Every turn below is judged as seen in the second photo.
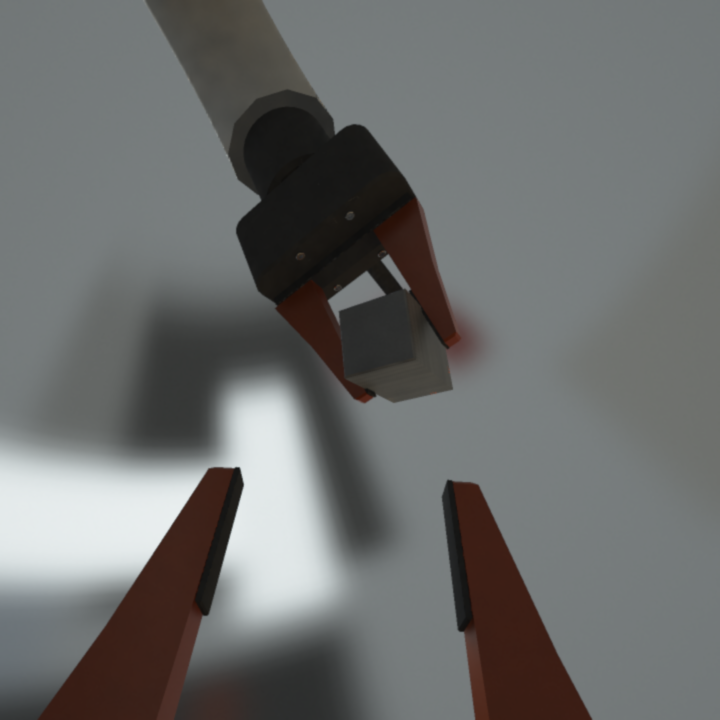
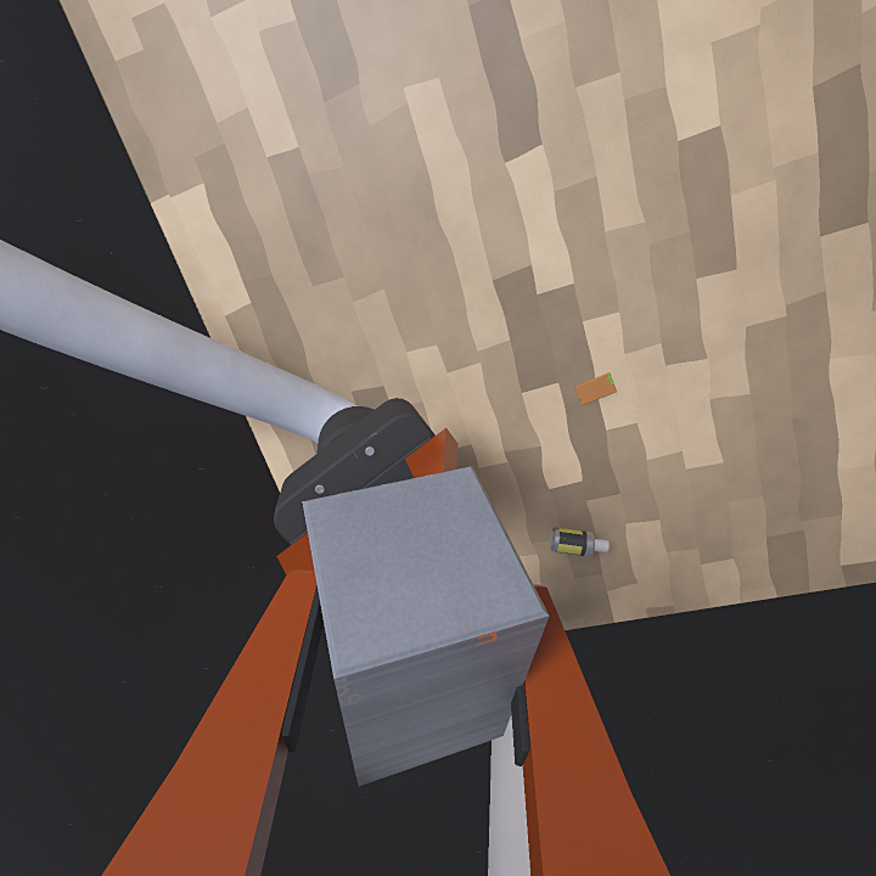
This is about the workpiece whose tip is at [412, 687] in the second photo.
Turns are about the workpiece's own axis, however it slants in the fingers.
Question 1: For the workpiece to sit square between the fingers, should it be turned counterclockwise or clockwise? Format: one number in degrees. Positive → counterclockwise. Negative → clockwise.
-20
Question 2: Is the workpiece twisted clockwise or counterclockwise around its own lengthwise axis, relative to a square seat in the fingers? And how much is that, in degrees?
Counterclockwise, 20 degrees
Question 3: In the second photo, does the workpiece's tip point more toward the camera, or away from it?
Away
